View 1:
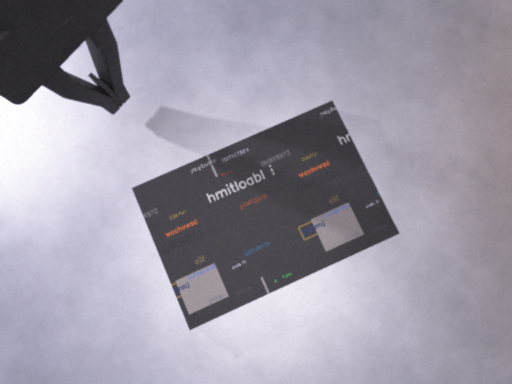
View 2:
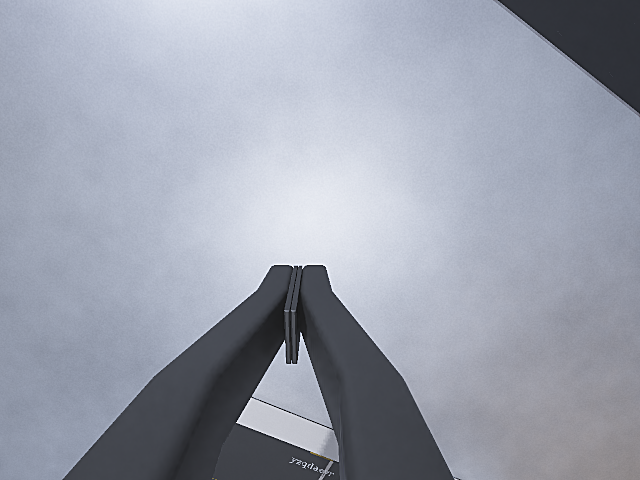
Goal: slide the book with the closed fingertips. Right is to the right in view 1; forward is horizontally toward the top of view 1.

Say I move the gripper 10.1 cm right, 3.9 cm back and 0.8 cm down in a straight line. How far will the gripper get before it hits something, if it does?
About 9.6 cm
